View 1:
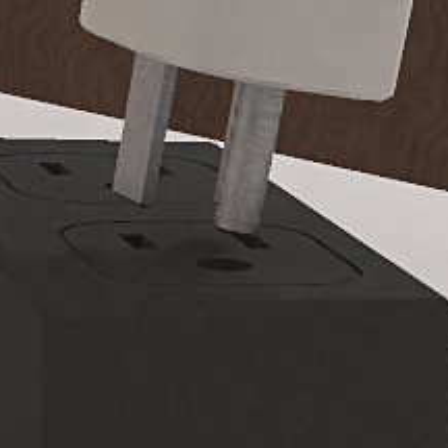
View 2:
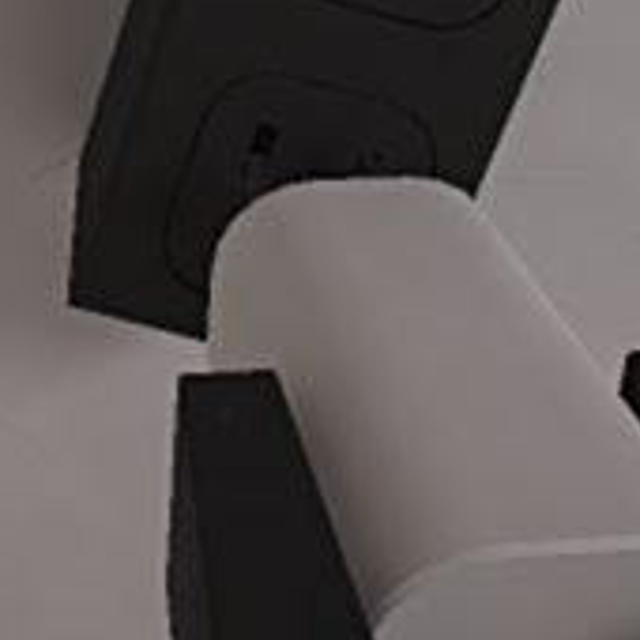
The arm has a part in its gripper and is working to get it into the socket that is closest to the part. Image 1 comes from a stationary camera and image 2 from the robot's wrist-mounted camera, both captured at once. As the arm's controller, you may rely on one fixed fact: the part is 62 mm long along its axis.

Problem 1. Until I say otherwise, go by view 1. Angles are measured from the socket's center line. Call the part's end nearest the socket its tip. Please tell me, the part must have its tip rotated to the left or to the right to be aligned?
To the right.
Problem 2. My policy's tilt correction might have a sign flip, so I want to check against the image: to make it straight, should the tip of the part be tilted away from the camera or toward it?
The tip should be tilted away from the camera.
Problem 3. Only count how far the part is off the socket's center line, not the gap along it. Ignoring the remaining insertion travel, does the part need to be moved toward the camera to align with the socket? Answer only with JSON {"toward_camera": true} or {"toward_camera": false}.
{"toward_camera": true}
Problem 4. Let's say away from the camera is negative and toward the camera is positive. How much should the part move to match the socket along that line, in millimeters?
+0.8 mm
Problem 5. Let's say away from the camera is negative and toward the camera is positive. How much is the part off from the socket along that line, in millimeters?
-0.8 mm
